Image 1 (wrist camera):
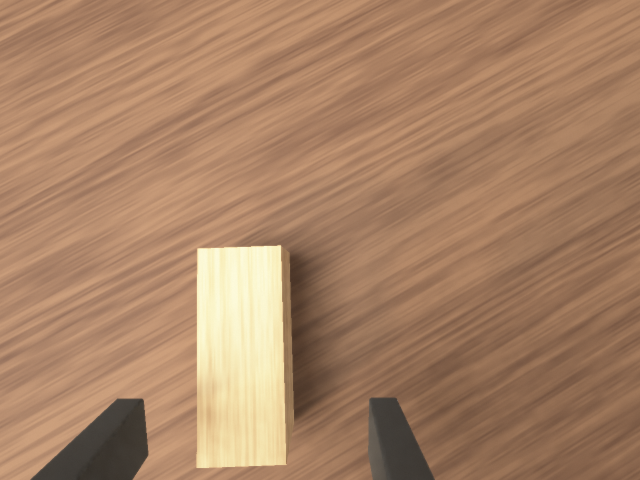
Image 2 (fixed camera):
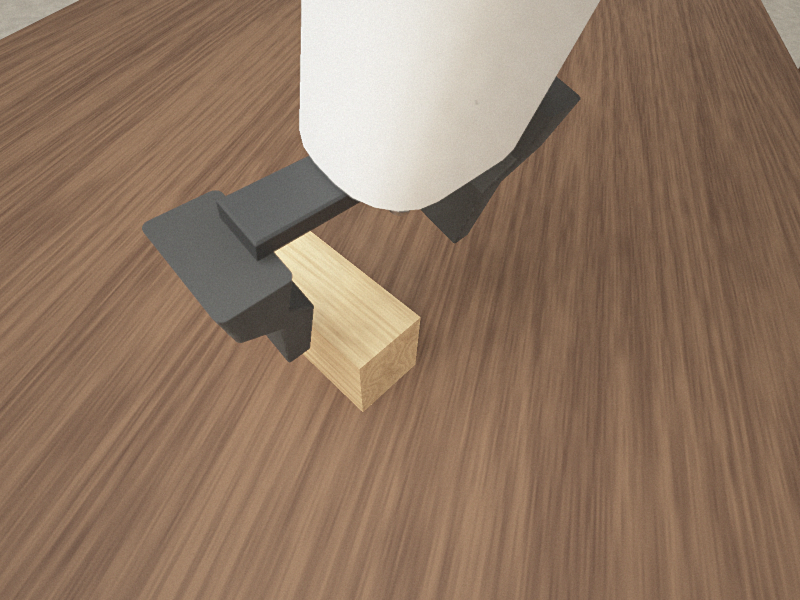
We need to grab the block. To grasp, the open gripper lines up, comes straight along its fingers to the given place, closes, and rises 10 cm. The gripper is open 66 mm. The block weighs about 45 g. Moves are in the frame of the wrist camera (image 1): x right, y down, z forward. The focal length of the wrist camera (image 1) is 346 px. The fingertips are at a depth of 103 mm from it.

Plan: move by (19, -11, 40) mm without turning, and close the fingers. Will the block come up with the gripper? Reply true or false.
false

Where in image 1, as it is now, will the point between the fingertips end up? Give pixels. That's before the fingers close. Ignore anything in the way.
(321, 349)

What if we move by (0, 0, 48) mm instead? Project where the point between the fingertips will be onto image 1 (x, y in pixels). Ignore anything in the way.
(277, 367)

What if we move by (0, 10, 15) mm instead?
(265, 432)
